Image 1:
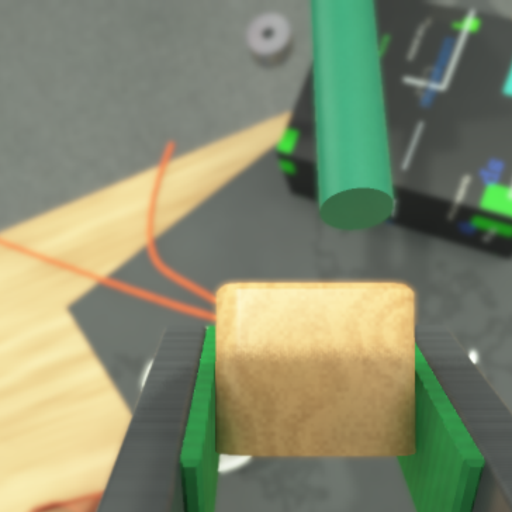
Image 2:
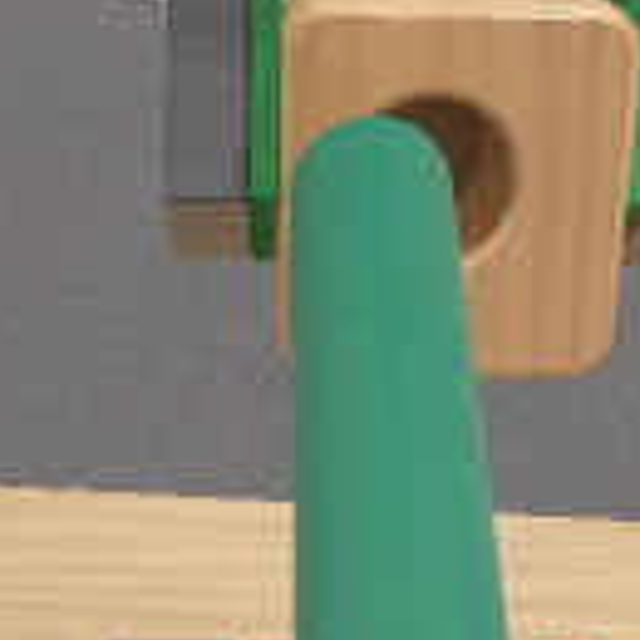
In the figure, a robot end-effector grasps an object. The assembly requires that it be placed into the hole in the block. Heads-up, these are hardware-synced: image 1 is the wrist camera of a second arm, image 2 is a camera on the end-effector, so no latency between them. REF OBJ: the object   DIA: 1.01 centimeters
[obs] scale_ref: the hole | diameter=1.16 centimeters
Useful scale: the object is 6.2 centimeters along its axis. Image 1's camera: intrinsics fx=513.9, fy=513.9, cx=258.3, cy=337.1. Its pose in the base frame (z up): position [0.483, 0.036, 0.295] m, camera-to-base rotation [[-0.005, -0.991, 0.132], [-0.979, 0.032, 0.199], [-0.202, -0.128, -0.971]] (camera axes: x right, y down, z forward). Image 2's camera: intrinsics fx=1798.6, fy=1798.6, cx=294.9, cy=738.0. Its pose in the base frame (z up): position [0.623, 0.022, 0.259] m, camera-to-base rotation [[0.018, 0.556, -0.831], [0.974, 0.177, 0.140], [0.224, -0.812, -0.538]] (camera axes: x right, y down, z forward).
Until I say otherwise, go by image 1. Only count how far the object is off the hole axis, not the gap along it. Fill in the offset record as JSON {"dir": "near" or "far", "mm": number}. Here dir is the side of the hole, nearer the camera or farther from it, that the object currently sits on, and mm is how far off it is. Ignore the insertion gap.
{"dir": "near", "mm": 1}

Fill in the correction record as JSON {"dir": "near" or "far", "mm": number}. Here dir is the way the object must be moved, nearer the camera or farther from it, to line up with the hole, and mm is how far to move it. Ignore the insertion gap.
{"dir": "far", "mm": 1}

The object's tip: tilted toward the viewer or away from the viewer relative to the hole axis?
toward

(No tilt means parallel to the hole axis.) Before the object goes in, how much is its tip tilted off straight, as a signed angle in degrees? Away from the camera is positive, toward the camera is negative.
-17°
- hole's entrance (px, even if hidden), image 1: (320, 294)
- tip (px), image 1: (356, 210)
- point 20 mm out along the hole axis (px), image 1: (319, 153)
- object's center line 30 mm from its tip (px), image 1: (344, 46)
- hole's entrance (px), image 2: (430, 186)
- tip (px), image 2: (371, 191)
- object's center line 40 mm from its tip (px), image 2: (399, 623)
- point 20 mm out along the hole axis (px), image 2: (457, 256)
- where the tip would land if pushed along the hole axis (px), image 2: (362, 156)
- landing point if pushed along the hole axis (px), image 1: (357, 292)

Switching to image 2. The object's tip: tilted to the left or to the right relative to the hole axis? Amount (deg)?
right, 1°

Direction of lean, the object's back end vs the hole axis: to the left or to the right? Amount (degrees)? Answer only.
left, 1°

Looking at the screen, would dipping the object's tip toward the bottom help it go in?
Yes

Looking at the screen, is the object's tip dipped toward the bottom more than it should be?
No
